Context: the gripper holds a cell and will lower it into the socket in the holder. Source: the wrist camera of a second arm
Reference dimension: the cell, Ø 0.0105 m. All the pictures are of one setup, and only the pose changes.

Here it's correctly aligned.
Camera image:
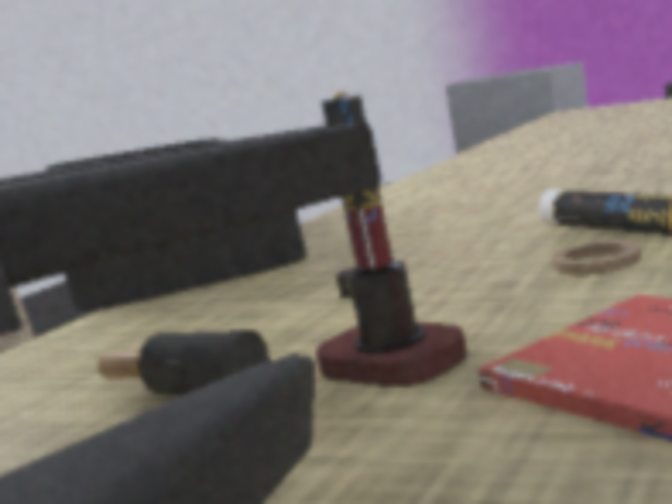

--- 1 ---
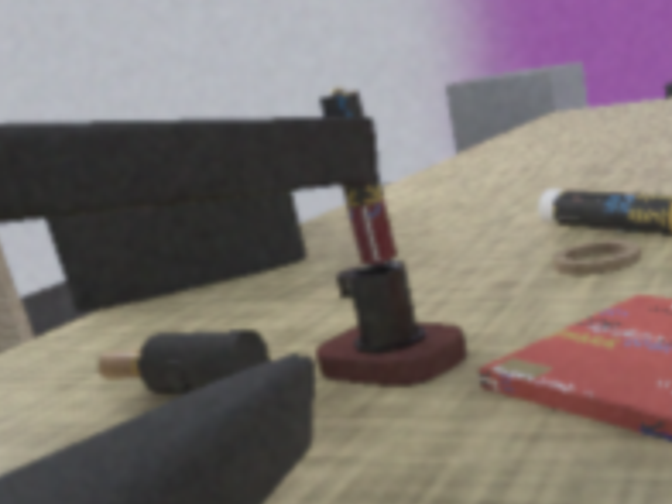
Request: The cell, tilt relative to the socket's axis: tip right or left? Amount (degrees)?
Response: 2° right
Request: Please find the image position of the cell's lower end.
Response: (379, 259)
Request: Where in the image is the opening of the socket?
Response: (376, 269)

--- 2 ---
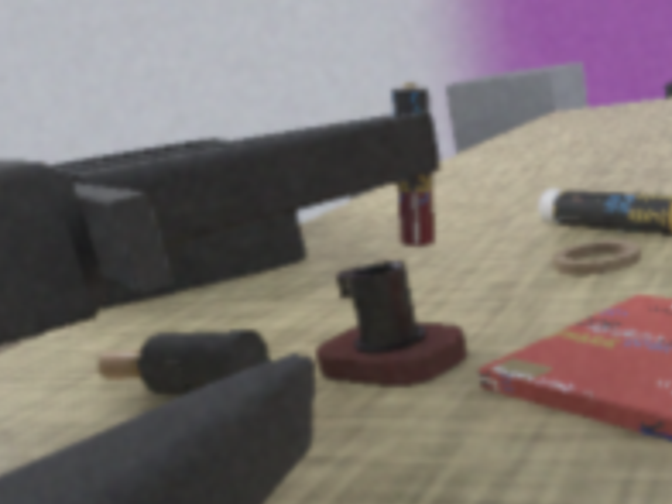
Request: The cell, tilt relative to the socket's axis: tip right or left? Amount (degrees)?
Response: 7° left
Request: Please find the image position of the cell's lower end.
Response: (418, 243)
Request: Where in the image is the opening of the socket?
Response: (376, 269)

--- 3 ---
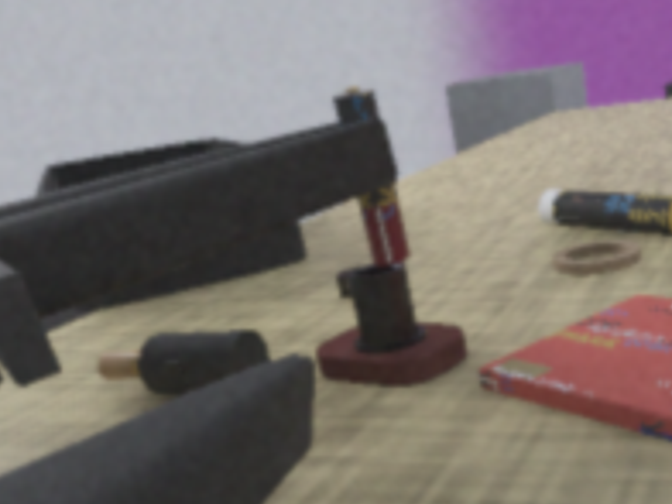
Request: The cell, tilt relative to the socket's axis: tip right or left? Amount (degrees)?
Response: 2° right
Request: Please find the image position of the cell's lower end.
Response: (392, 259)
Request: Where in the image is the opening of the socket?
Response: (376, 269)

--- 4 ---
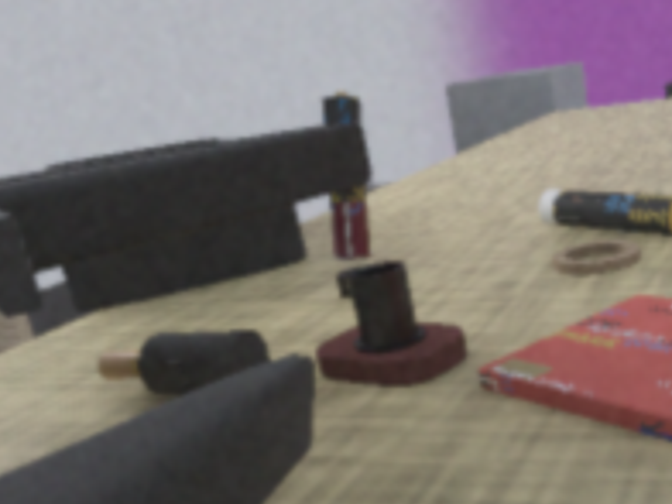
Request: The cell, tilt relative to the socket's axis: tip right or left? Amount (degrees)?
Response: 8° left
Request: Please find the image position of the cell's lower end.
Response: (352, 258)
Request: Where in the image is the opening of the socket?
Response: (376, 269)

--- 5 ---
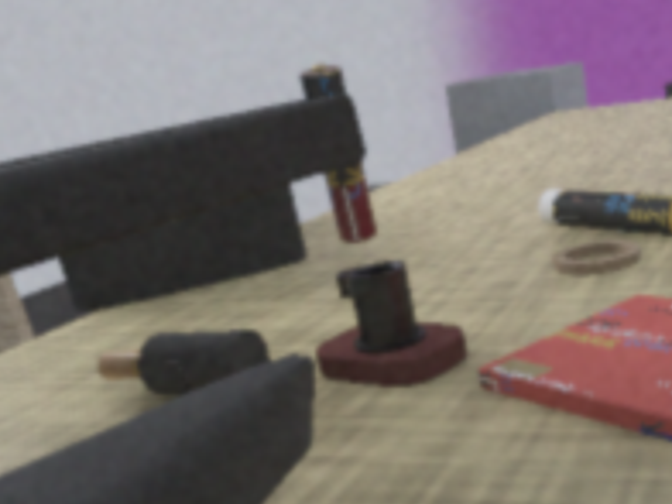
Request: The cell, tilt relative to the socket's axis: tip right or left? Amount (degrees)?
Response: 1° right
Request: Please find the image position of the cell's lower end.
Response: (359, 236)
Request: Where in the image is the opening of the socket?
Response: (376, 269)

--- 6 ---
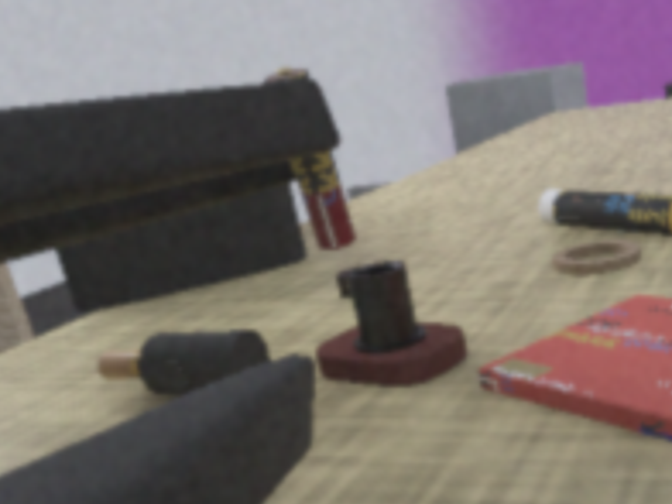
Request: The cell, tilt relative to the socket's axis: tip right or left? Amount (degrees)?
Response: 4° right
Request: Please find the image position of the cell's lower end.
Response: (337, 242)
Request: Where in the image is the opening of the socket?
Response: (376, 269)
